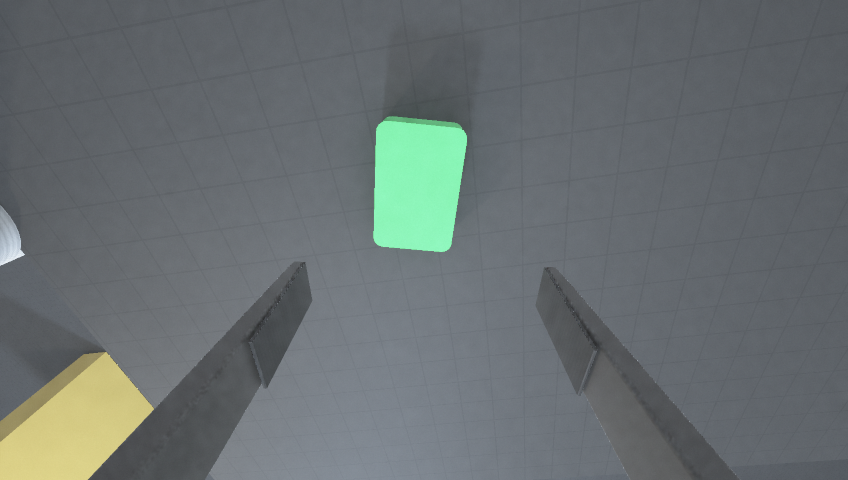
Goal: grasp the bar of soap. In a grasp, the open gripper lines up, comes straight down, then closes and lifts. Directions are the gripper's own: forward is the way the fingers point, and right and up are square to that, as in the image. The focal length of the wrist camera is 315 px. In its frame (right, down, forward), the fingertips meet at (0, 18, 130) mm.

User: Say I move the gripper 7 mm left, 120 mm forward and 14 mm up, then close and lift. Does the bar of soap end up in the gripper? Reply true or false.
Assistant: true
